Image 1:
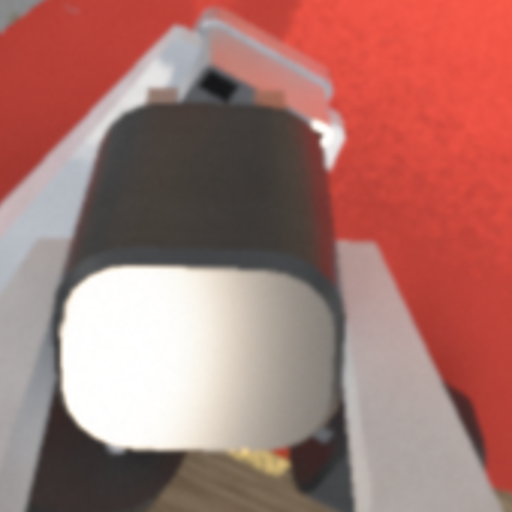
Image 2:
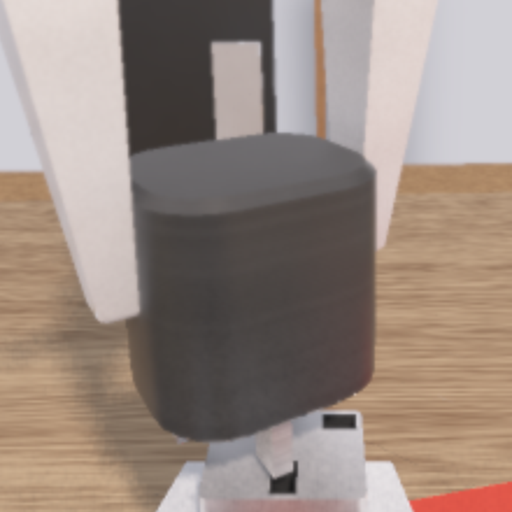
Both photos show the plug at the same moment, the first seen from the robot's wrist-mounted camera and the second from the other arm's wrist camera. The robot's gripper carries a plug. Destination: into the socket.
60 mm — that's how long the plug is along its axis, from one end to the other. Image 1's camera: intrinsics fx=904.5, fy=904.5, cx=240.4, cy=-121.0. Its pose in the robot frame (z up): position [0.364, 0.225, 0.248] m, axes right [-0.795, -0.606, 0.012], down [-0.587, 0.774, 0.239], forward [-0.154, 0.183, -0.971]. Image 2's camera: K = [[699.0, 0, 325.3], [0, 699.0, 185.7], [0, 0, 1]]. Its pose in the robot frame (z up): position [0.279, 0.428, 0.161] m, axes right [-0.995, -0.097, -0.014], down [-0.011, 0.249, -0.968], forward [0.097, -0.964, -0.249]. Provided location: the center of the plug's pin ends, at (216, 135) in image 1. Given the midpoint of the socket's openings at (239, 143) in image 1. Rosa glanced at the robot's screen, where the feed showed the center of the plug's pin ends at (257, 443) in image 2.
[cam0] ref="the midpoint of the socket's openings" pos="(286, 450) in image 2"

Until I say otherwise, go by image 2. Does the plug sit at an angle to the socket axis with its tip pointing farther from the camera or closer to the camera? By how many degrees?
0.6° closer
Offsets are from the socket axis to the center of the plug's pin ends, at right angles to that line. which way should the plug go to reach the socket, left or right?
right
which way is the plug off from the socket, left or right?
left
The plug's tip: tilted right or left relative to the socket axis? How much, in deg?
0.6° right
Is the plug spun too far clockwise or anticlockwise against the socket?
anticlockwise
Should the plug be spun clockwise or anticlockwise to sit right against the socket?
clockwise
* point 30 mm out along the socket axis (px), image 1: (236, 238)
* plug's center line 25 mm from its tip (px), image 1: (210, 211)
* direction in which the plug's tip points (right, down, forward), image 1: [0.02, -0.29, 0.96]
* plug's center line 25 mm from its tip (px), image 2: (252, 334)
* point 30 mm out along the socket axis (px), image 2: (283, 320)
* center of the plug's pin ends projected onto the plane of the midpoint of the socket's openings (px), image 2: (257, 450)
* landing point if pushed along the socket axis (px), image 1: (216, 130)
